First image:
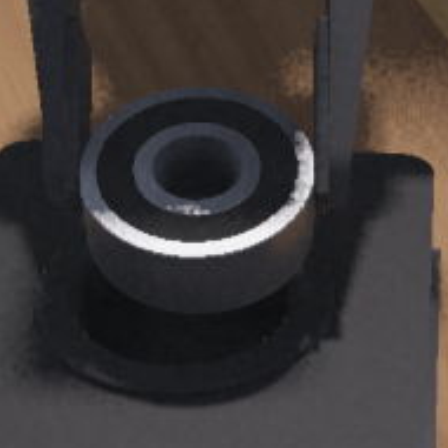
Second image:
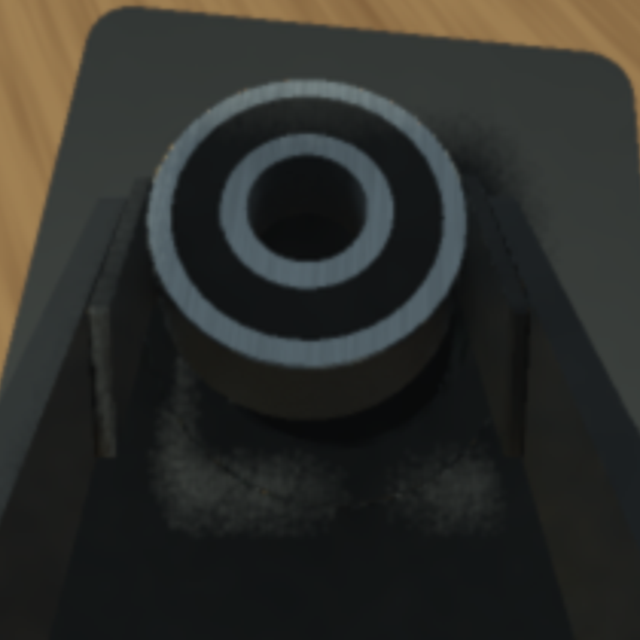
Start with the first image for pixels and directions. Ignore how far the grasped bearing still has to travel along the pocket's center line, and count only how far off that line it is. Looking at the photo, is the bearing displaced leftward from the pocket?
No
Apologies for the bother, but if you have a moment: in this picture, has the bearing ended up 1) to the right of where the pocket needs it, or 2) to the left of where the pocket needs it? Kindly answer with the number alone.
1
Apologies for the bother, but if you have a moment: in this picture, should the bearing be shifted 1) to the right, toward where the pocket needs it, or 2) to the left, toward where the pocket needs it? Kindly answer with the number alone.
2
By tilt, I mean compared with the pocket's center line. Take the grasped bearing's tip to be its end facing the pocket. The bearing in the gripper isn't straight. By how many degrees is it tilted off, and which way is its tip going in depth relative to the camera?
13°, tip away from the camera
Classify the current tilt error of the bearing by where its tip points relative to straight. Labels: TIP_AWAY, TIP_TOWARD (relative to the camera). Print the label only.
TIP_AWAY
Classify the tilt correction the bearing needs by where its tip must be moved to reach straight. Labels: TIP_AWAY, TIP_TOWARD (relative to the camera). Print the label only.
TIP_TOWARD
